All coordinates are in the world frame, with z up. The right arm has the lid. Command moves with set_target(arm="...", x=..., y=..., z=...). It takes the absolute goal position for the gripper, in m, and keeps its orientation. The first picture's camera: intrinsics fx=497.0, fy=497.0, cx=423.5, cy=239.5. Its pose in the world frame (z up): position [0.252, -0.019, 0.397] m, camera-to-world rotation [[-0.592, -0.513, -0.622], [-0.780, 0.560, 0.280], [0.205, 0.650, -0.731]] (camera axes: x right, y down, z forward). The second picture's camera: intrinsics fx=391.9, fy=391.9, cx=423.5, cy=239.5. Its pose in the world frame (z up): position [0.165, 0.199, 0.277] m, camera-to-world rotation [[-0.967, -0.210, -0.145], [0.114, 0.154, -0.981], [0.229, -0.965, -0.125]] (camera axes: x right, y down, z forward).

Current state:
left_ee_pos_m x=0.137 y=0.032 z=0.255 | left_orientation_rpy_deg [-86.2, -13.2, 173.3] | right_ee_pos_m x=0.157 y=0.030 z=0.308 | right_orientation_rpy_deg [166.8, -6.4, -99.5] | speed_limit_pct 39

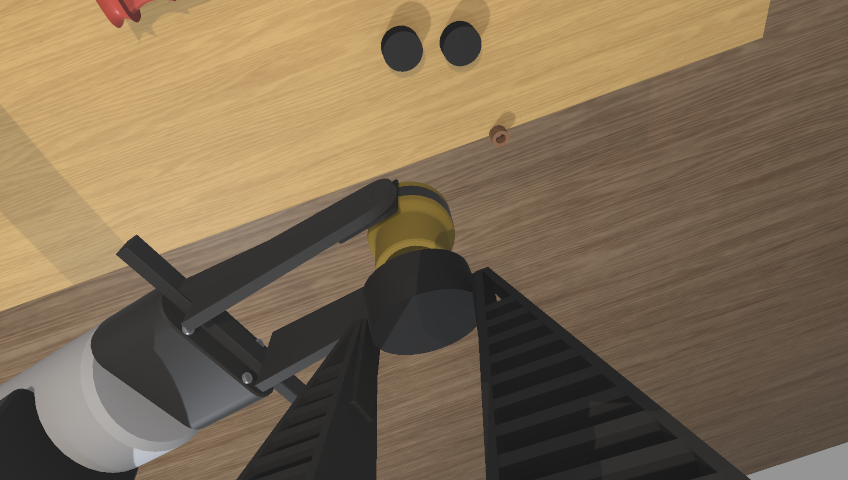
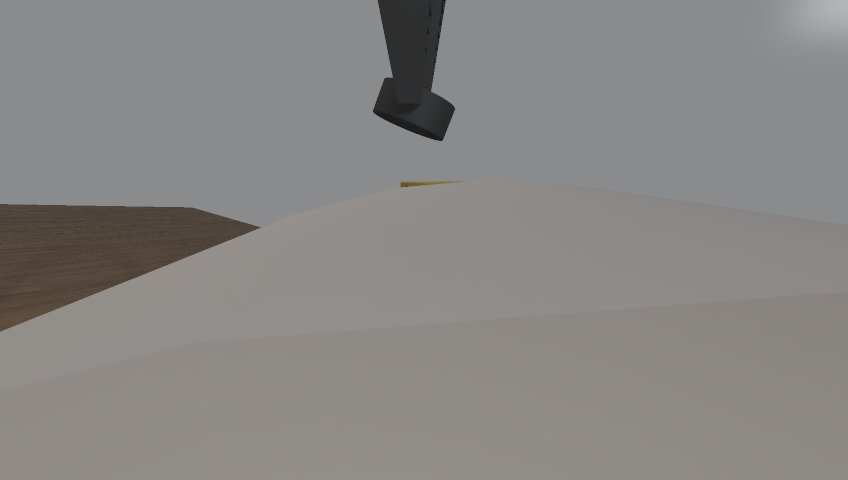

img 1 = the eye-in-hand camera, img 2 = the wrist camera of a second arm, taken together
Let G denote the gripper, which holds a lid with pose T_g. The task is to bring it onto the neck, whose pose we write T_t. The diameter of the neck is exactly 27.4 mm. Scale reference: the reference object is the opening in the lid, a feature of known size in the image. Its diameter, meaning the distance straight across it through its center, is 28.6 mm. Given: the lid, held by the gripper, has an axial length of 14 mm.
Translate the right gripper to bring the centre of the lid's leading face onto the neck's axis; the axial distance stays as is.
set_target(arm="right", x=0.147, y=0.037, z=0.310)

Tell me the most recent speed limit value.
39%
